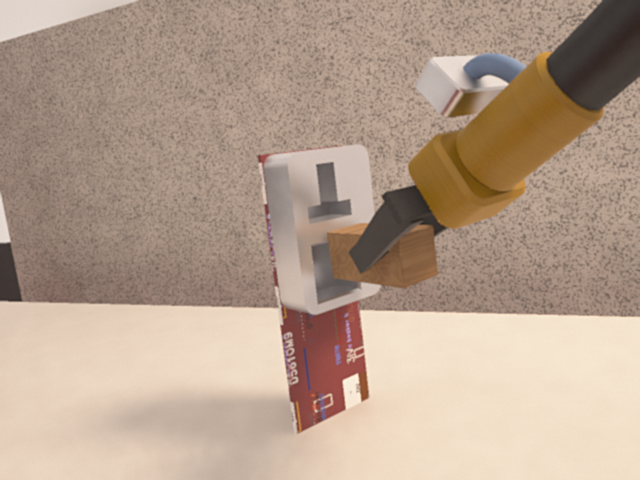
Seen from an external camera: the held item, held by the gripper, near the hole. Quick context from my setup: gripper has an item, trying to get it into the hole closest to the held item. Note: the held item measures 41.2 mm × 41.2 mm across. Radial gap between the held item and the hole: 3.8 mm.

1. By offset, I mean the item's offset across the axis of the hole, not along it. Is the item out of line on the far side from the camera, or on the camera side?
On the far side from the camera, 9.0 mm.

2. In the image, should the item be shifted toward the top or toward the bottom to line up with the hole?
Toward the bottom
